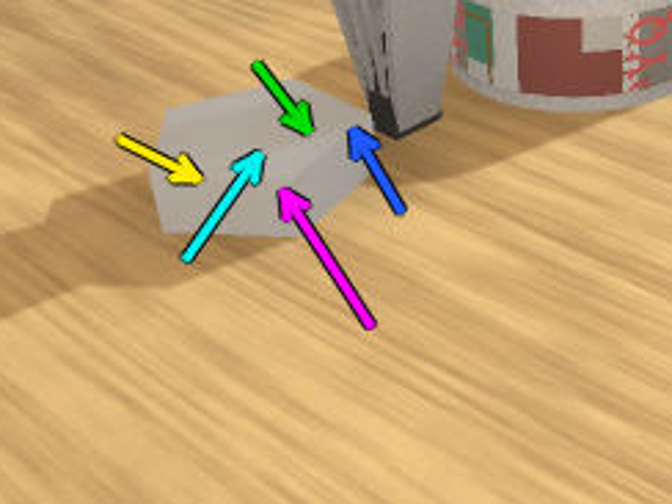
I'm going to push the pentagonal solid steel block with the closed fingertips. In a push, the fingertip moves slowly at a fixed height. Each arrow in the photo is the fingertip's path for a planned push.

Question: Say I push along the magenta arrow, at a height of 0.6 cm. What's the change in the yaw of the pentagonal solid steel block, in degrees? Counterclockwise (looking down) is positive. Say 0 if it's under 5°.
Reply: 0
